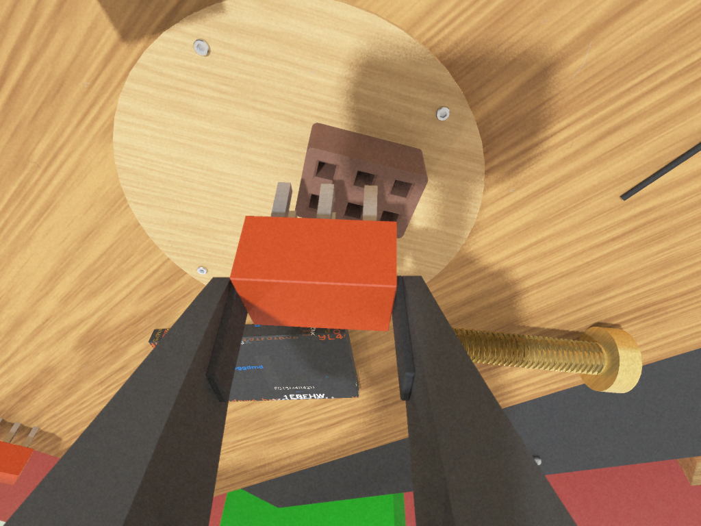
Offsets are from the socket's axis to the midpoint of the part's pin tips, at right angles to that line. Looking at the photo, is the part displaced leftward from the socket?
Yes
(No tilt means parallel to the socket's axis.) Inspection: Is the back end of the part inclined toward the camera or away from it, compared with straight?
The back end is inclined 14.0° away from the camera.
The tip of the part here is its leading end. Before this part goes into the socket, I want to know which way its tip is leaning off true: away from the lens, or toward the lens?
Toward the lens
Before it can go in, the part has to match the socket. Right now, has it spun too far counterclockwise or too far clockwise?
counterclockwise
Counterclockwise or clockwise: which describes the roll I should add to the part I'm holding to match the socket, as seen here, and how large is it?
Clockwise, 14.3°.
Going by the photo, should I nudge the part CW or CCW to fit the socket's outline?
Nudge it 14.3° CW.
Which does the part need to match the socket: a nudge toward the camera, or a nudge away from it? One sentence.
It needs a nudge away from the camera.
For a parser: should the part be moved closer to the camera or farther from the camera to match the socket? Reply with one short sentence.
It should be moved farther from the camera.
